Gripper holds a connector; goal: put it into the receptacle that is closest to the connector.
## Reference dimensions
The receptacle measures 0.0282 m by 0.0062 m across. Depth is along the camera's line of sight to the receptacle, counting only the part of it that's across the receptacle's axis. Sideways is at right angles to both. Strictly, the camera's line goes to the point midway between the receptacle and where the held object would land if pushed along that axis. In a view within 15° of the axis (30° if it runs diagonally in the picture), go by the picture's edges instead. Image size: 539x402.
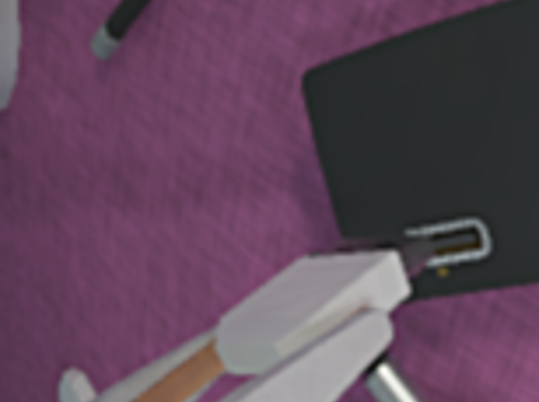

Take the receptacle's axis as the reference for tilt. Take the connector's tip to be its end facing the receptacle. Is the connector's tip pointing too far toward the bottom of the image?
No

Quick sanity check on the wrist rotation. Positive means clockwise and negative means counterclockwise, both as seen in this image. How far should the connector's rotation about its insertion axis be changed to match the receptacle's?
-4°

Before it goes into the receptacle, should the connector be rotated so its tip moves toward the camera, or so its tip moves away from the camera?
It should be rotated so its tip moves away from the camera.

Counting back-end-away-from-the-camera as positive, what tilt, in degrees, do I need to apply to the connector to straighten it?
-5 degrees

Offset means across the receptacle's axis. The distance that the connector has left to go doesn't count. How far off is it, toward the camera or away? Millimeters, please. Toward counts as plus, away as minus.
+2.7 mm

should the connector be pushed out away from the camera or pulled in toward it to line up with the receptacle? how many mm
pushed out away from the camera, 2.7 mm

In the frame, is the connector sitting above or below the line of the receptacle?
Above
